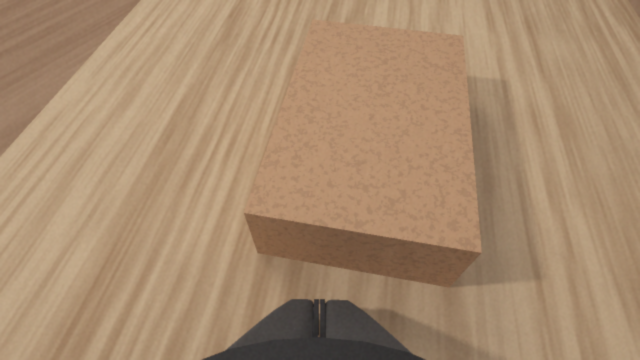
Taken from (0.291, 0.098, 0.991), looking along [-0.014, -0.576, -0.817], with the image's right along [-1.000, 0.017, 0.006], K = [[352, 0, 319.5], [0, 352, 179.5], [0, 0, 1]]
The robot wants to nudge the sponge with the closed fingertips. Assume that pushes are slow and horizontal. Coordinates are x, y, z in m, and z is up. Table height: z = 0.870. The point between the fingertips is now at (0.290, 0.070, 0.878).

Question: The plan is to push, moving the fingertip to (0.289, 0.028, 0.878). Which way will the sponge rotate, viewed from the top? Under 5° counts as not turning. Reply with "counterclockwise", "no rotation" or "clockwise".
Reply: clockwise

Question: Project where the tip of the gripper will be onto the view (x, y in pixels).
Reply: (320, 201)

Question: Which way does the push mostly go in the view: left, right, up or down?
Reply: up
